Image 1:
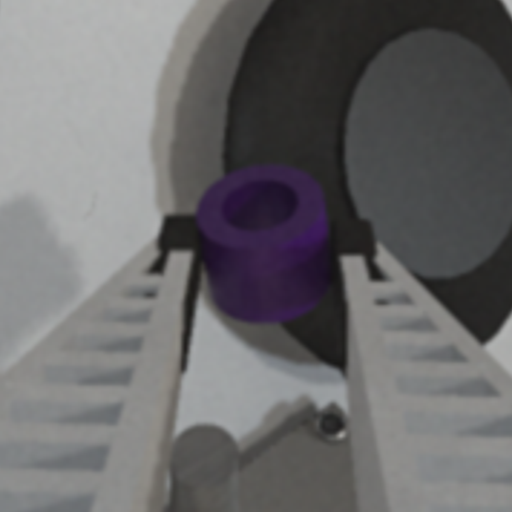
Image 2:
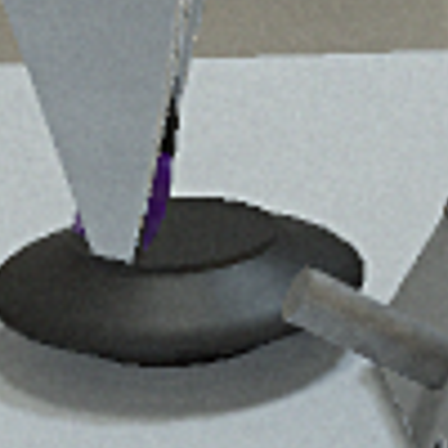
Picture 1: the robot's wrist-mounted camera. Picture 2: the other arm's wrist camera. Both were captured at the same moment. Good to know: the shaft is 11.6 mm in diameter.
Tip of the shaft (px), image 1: [204, 455]
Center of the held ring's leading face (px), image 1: [270, 277]
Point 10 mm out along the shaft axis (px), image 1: [204, 411]
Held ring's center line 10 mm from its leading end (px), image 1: [262, 226]
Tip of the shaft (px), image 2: [296, 293]
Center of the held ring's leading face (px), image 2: [156, 203]
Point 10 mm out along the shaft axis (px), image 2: [253, 272]
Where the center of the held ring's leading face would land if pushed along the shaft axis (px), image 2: [288, 268]
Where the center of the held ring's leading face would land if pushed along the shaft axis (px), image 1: [266, 416]

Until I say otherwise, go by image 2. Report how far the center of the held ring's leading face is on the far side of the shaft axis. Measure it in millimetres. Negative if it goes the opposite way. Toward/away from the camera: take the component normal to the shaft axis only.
12.1

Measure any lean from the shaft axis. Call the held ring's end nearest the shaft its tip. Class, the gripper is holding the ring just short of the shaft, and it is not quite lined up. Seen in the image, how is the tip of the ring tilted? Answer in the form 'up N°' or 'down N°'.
up 9°

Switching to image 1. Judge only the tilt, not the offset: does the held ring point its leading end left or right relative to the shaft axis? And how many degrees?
Right, 8°

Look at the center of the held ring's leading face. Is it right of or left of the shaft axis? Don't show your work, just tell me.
Right

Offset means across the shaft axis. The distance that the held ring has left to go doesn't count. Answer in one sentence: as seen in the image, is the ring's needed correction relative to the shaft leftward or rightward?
Its needed correction is leftward.
